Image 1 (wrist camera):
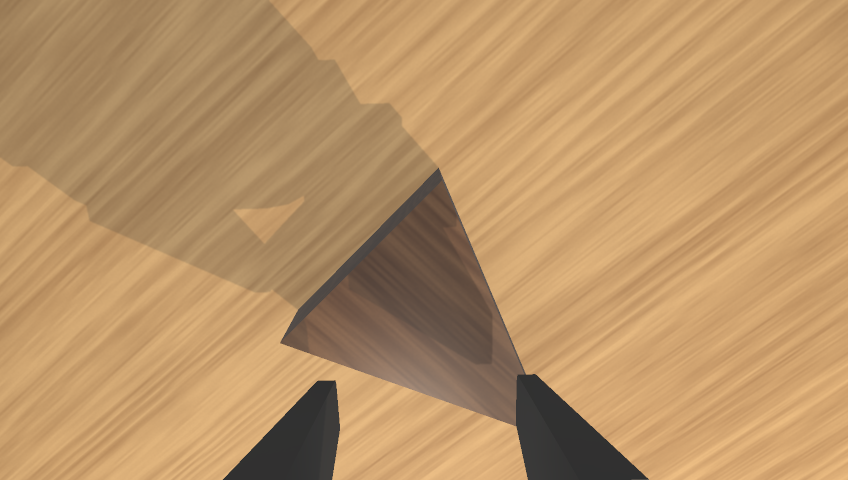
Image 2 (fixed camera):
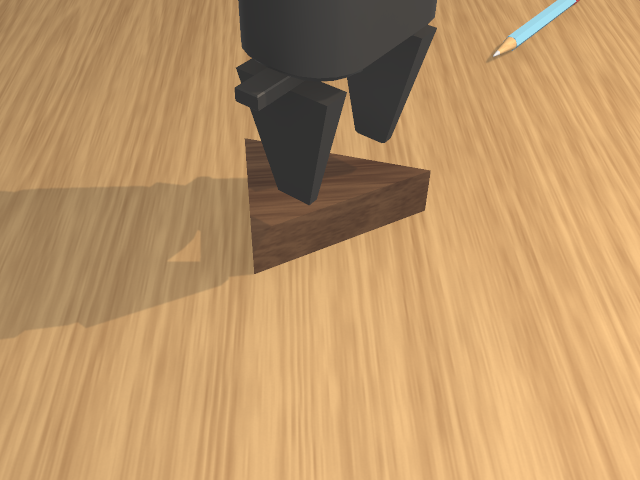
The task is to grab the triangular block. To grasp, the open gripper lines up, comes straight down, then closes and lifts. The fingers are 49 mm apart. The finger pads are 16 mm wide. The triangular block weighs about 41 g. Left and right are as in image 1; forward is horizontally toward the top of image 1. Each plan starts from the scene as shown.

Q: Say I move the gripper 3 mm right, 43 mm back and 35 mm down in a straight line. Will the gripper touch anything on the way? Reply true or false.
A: true

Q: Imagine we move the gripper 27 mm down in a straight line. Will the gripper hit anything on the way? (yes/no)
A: yes

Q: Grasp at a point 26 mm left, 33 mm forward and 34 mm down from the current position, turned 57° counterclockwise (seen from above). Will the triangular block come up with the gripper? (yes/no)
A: no

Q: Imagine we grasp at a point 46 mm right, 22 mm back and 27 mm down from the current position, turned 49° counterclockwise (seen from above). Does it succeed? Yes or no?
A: Yes

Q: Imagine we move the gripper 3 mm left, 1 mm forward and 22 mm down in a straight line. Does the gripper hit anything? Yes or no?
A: Yes

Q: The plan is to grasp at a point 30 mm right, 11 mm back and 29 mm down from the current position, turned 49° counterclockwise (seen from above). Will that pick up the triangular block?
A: Yes

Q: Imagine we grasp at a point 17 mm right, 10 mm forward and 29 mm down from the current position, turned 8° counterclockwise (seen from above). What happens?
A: A finger hits the triangular block on the way in.
